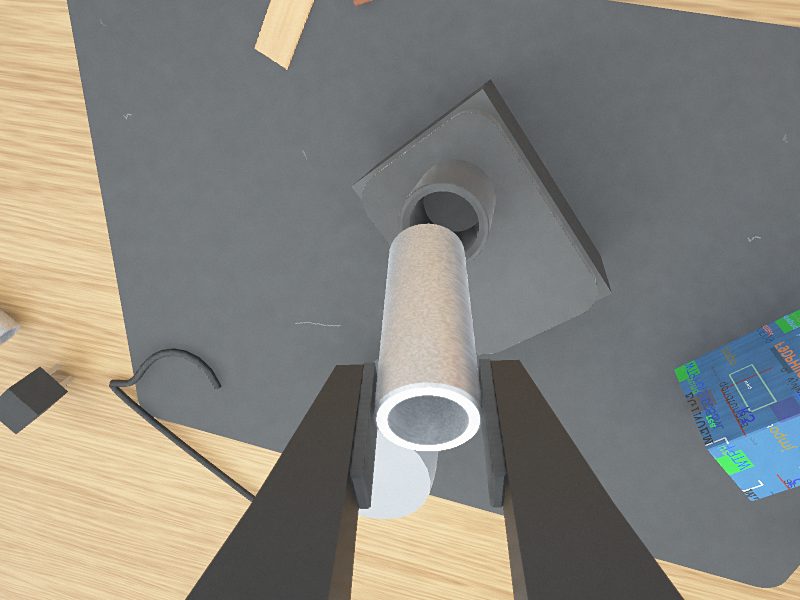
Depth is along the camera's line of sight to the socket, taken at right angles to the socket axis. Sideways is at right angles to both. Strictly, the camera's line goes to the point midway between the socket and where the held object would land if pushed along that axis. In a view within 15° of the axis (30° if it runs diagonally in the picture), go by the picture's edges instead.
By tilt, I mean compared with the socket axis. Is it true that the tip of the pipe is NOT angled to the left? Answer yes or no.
no
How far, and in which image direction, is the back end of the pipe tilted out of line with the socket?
14.1° to the right
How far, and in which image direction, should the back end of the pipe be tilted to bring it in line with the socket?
14.1° to the left
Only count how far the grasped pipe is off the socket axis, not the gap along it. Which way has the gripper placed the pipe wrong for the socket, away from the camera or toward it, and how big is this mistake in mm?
Away from the camera, 2.0 mm.
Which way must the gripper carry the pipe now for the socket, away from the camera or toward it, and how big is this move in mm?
Toward the camera, 2.0 mm.
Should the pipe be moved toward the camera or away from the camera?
toward the camera
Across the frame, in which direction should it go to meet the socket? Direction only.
right
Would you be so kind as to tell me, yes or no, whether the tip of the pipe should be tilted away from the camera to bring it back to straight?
Yes
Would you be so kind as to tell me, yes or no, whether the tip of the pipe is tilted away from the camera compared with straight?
No
